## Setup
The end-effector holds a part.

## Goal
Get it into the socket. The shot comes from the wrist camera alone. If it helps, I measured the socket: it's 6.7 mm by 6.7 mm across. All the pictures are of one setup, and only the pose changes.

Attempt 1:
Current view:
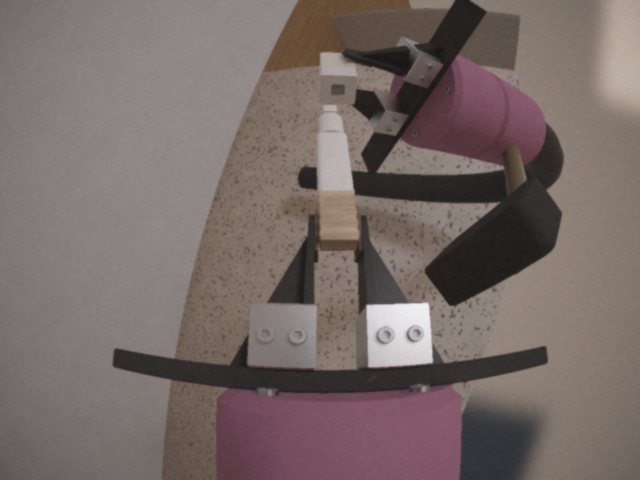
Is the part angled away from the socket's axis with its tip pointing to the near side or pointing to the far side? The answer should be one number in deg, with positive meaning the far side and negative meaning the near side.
5
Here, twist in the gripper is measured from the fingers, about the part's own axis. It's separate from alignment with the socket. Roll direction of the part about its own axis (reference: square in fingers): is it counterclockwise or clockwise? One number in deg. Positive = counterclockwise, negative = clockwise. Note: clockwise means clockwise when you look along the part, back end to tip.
0
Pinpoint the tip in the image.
(329, 110)
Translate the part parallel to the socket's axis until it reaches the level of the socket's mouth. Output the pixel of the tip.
(328, 98)
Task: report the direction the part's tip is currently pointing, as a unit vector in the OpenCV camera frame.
[-0.02, -0.85, 0.52]

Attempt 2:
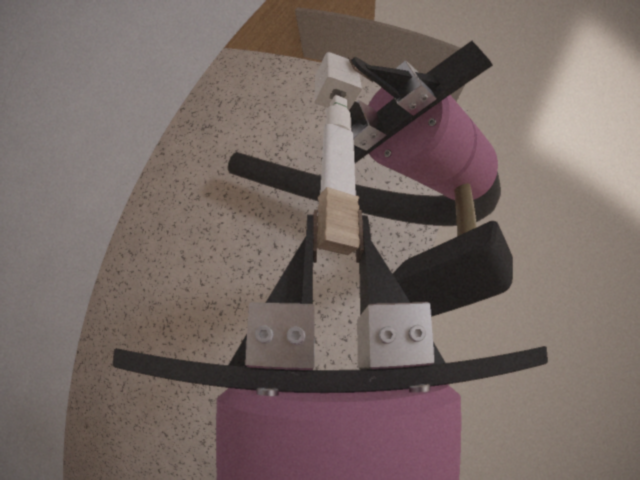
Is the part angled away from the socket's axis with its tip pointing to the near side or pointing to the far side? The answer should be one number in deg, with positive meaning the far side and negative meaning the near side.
2
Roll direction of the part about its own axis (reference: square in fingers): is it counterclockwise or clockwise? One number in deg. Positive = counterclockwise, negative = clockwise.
-23
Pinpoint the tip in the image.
(338, 101)
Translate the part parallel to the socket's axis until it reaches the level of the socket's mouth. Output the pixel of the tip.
(337, 95)
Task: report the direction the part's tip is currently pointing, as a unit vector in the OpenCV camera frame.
[0.04, -0.89, 0.45]

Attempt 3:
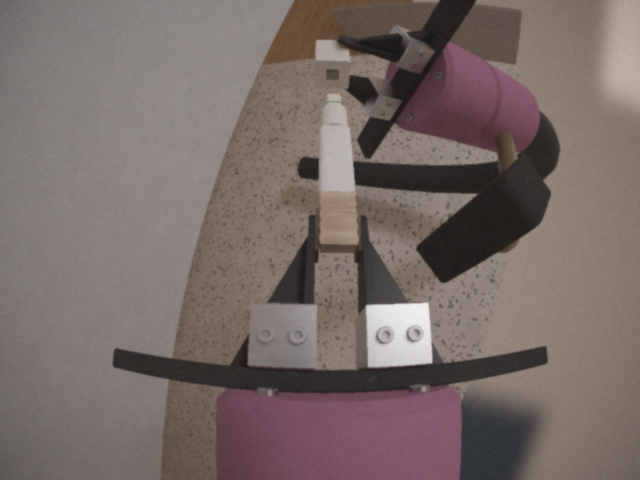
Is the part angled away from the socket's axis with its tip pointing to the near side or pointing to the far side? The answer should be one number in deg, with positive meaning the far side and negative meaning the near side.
0
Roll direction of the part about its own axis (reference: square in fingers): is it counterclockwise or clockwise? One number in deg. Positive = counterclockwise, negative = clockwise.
0
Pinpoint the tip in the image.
(333, 99)
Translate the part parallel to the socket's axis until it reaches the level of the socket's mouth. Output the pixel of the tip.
(332, 75)
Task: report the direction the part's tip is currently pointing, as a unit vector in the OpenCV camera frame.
[0.01, -0.91, 0.42]

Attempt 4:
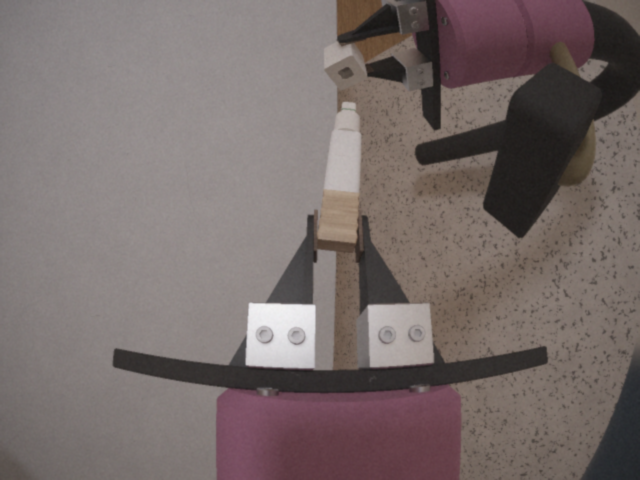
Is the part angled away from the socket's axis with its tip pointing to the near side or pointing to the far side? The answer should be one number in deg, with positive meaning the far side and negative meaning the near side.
5
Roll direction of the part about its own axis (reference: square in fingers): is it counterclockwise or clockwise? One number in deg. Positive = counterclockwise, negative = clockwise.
0
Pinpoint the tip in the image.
(348, 107)
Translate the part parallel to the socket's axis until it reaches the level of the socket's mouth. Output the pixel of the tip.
(345, 75)
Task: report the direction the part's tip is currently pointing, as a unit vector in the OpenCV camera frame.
[0.12, -0.86, 0.49]

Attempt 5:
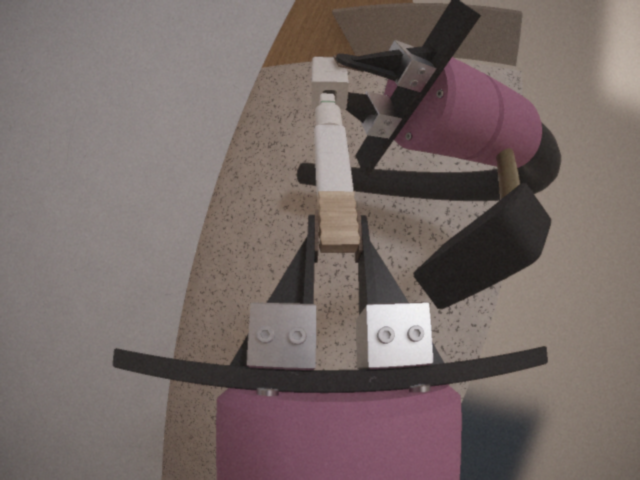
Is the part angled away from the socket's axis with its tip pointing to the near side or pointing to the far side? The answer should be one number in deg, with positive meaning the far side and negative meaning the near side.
0
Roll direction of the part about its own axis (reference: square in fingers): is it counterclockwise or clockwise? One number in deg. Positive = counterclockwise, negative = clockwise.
-3
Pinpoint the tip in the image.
(326, 98)
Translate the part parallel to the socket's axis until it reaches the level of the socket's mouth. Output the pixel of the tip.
(326, 87)
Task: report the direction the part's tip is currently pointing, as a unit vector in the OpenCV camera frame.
[-0.04, -0.91, 0.42]

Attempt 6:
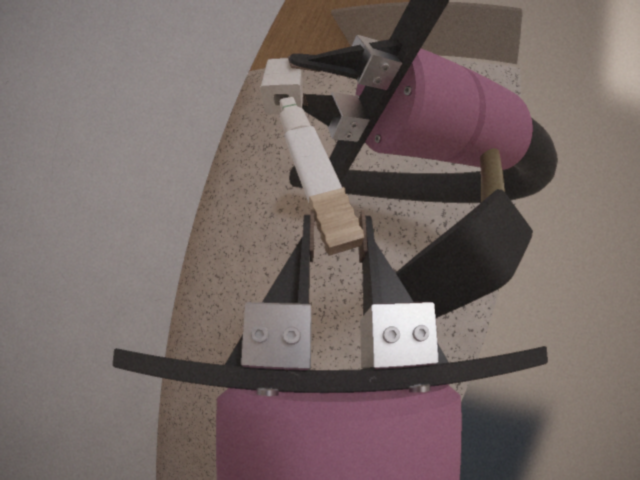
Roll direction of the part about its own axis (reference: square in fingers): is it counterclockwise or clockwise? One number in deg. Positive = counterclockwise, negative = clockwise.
0
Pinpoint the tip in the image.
(286, 103)
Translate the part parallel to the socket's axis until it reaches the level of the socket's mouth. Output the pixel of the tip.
(287, 100)
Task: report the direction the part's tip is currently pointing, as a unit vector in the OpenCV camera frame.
[-0.31, -0.86, 0.40]
